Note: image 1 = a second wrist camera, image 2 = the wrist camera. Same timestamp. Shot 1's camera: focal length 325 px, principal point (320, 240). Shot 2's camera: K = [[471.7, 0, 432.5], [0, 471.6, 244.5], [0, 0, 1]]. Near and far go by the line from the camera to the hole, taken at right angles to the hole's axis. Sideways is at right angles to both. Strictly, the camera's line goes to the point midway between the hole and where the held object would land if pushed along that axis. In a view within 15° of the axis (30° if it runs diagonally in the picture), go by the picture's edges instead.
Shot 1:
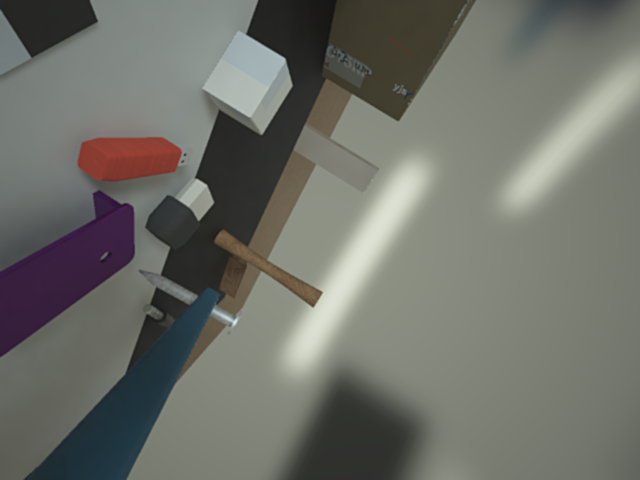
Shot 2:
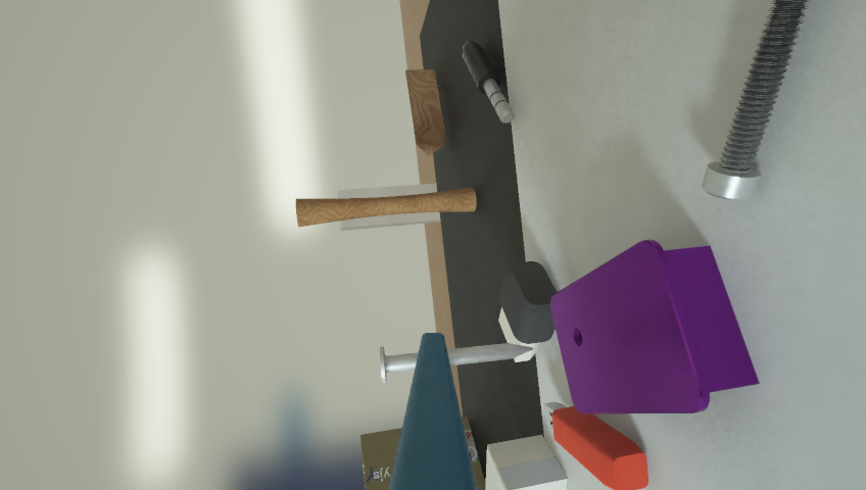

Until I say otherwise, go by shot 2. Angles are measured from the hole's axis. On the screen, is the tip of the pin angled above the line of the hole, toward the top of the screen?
No
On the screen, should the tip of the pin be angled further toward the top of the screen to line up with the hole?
Yes
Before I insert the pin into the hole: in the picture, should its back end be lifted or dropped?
Dropped
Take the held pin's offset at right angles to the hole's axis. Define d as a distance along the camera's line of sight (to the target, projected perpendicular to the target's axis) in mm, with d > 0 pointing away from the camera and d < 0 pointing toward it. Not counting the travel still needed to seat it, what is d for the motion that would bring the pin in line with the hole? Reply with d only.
-2.2
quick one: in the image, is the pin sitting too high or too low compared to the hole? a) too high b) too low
b
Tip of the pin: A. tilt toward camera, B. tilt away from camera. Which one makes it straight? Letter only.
B
